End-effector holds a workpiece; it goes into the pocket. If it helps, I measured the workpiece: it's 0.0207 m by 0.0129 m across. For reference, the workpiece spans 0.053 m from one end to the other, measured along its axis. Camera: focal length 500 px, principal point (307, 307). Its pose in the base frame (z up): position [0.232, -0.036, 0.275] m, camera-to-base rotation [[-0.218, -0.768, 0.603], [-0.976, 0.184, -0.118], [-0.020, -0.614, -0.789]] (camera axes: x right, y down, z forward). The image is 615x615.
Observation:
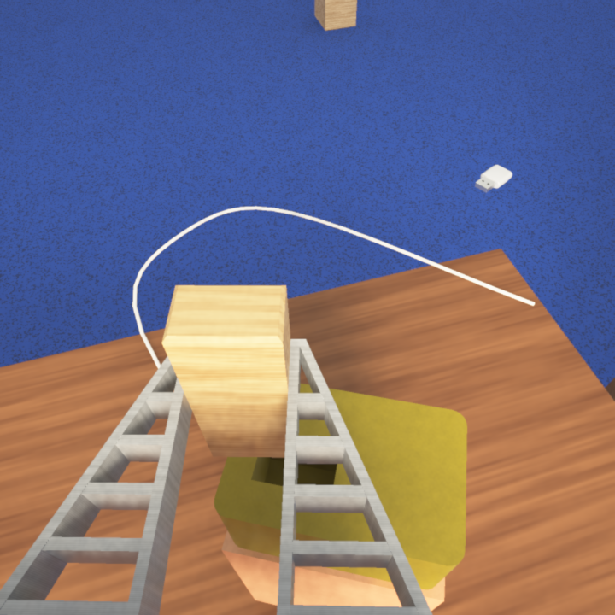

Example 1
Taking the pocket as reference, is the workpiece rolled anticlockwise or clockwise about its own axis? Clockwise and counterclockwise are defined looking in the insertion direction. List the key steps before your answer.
Across its leading end, its midline runs from (219, 433) to (292, 434)
Matched to the pocket, that would run from (221, 427) to (291, 441)
So it's rolled about 11° anticlockwise
Answer: Anticlockwise
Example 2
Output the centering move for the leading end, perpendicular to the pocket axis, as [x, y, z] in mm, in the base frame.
[-4.5, -9.3, 0.0]
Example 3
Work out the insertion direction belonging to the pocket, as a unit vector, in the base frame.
[0.00, 0.00, -1.00]
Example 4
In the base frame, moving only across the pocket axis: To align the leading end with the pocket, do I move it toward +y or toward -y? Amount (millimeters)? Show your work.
Move to the right ≈ 9.4 mm, along [-0.02, -1.00, 0.00]
Move further from the camera ≈ -4.3 mm, along [1.00, -0.02, 0.00]
y: 9.4 × -1.0 + -4.3 × -0.02 = -9.3 mm
Answer: 9.3 mm -y
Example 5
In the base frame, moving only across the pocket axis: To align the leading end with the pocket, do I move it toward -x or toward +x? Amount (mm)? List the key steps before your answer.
Move to the right ≈ 9.4 mm, along [-0.02, -1.00, 0.00]
Move further from the camera ≈ -4.3 mm, along [1.00, -0.02, 0.00]
x: 9.4 × -0.02 + -4.3 × 1.0 = -4.5 mm
Answer: 4.5 mm -x
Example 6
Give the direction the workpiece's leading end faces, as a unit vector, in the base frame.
[0.00, 0.00, -1.00]
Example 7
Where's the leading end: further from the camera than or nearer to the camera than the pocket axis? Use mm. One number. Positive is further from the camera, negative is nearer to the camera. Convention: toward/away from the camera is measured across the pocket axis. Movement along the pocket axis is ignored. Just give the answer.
4.3
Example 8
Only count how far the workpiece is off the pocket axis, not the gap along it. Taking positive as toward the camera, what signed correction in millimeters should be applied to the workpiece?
+4.3 mm
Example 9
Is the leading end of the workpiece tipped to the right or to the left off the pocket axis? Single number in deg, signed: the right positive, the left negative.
0
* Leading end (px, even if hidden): (256, 434)
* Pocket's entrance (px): (296, 462)
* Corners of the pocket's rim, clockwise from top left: (264, 430), (340, 445), (331, 496), (251, 479)
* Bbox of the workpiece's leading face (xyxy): [217, 414, 293, 455]
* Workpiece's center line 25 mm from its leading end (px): (244, 387)
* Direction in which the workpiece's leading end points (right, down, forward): [0.02, 0.61, 0.79]
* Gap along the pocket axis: 13.7 mm
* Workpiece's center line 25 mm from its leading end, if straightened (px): (244, 387)
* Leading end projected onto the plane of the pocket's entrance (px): (261, 454)
